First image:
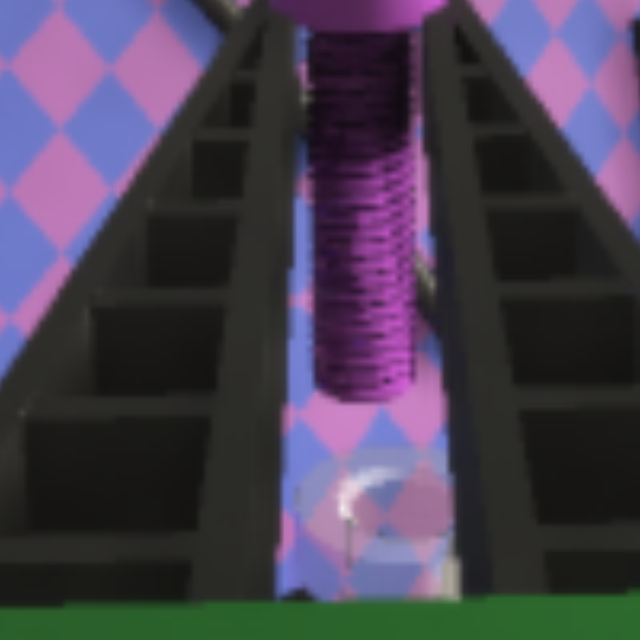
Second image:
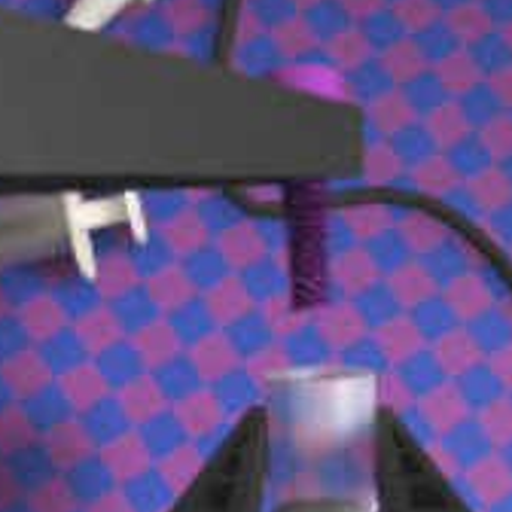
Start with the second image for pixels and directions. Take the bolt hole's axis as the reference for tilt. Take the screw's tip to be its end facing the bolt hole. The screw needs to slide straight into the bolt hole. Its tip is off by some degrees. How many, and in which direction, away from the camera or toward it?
4 degrees, toward the camera.
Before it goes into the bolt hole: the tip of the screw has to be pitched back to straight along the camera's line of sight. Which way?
Away from the lens
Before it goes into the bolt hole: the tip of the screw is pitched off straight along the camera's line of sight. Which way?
Toward the lens
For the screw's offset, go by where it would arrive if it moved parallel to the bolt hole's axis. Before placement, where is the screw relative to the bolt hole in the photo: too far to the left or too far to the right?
It's too far to the left.
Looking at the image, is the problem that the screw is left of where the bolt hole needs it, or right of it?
It's left of it.
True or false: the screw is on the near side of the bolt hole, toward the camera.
False
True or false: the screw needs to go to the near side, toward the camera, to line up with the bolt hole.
True
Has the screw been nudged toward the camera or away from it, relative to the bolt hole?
Away from it
